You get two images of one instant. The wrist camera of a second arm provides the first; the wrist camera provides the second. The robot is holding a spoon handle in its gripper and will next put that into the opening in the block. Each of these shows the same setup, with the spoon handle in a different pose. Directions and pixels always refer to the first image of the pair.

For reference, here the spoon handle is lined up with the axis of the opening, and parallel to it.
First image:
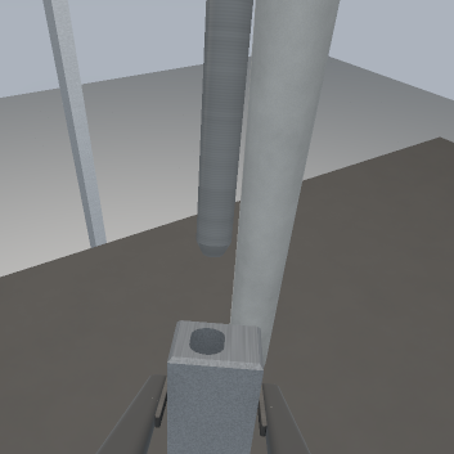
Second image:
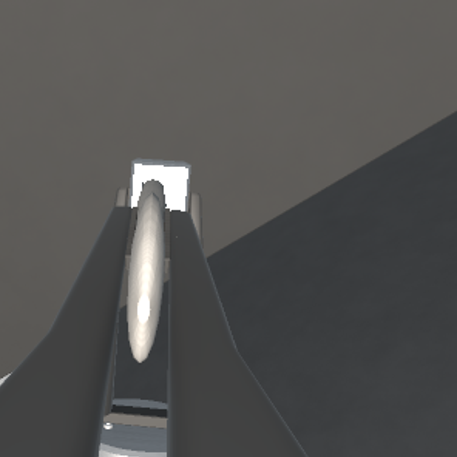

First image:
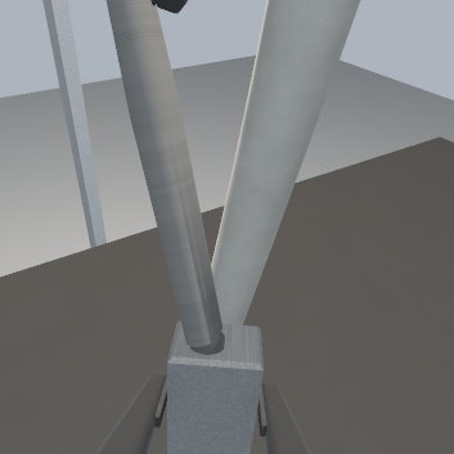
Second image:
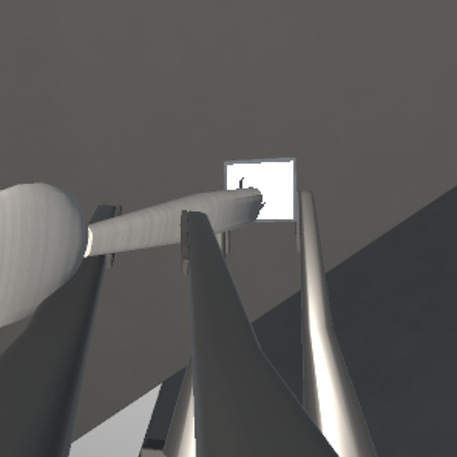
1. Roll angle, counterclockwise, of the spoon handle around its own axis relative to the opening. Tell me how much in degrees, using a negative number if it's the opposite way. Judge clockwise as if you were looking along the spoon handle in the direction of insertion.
-15
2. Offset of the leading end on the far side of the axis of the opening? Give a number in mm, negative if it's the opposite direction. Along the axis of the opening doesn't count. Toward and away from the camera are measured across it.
-4.7
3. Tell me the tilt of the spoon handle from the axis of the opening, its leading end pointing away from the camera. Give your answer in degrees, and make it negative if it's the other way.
-2
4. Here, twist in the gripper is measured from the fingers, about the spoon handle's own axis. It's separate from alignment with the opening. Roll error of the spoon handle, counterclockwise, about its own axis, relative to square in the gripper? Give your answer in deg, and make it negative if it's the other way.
-7
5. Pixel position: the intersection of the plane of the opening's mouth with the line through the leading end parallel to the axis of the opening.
[206, 348]

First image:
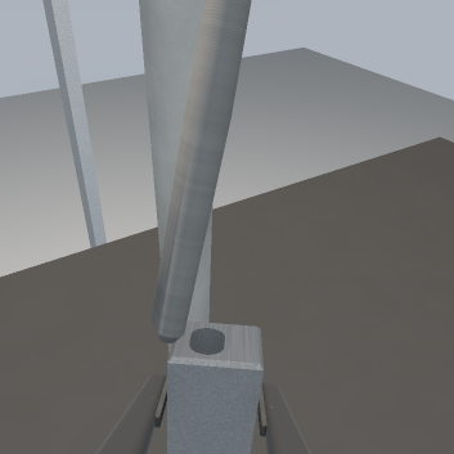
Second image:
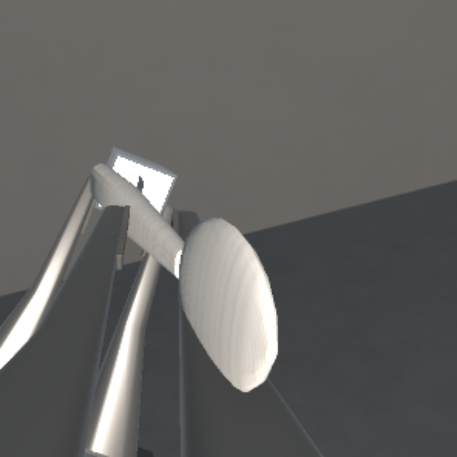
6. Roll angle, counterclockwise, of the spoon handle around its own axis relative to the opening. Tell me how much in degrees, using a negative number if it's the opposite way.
+18
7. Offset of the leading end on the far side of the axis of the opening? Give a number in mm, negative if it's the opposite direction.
+1.0
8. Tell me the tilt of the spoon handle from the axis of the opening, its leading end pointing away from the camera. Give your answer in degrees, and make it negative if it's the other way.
0
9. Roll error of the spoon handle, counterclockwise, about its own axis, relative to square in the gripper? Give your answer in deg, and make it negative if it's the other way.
-1
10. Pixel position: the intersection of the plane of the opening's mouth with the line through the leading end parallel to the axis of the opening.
[165, 337]
